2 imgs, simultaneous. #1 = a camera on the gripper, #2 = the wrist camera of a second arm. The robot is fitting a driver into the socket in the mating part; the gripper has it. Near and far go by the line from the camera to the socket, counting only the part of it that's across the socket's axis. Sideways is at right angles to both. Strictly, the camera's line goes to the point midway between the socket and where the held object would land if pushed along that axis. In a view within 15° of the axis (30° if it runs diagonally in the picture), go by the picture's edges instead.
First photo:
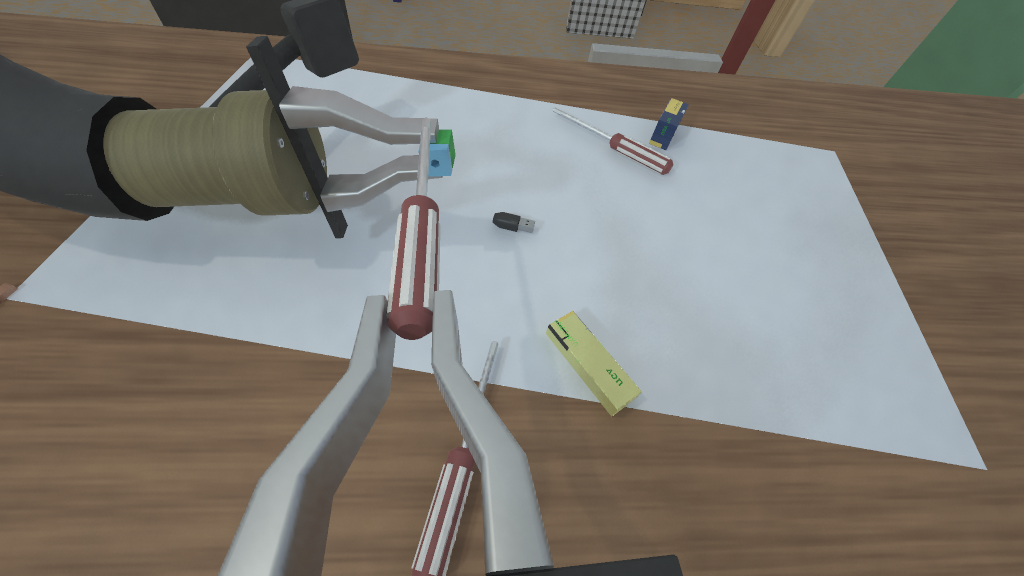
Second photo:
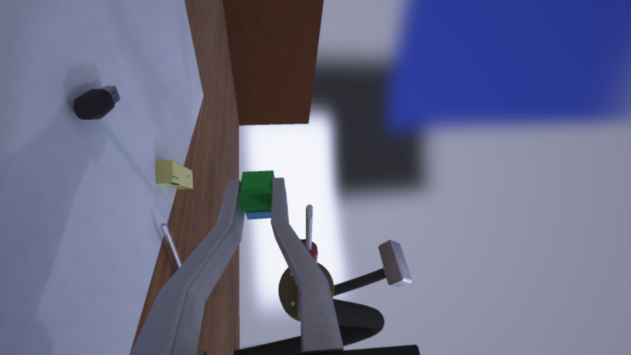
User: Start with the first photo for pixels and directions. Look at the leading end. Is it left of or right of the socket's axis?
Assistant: Left
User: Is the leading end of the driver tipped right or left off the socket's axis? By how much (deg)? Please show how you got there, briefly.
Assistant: Leading end at (426, 121)
50 mm back along its center line: (422, 179)
If it were straight, that would be at (407, 178)
The difference has a component of 14.5 px right
At about 2.42 px/mm, that's 14.5 / 2.42 = 6.0 mm
Its back end leans asin(6.0 / 50) = 7° that way, so its leading end points left
So: 7° left
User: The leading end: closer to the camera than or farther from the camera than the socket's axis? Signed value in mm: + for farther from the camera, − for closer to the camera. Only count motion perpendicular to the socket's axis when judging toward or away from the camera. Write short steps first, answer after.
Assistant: The first photo: leading end at (426, 121), socket at (435, 163)
The second photo: leading end at (309, 207), socket at (263, 207)
Let g be the gap along the axis, d the offset away from the first photo's camera, and s the offset to the right in the first photo
s ≈ -10.3 mm
In the first photo it looks -18.8 mm out along the axis: 0.56 g + 0.83 d + 0.03 s = -18.8
In the second photo it looks 25.9 mm across the axis (right is positive): -0.99 d - 0.15 s = 25.9
Solving: g = 3.4 mm, d = -24.6 mm
So: -24.6
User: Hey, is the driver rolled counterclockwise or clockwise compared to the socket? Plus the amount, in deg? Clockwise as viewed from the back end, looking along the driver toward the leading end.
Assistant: Can't tell exactly from this view: somewhere between 8° clockwise and 21° counterclockwise. I'd look again from closer, or from another side.
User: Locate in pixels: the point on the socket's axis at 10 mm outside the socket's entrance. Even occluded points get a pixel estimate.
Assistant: (432, 173)
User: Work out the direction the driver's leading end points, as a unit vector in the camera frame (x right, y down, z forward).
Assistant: [-0.09, -0.76, 0.64]
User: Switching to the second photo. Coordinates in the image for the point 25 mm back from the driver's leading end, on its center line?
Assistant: (309, 225)
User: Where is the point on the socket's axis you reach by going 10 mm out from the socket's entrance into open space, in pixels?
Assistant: (266, 217)
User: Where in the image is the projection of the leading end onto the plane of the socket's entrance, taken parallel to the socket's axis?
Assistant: (309, 203)
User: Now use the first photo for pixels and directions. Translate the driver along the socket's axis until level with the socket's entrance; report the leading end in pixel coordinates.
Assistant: (427, 117)
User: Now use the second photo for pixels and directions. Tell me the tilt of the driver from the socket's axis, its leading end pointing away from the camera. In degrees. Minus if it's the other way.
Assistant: -7
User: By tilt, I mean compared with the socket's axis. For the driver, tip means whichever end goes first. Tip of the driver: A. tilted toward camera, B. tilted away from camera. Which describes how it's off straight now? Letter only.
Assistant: A
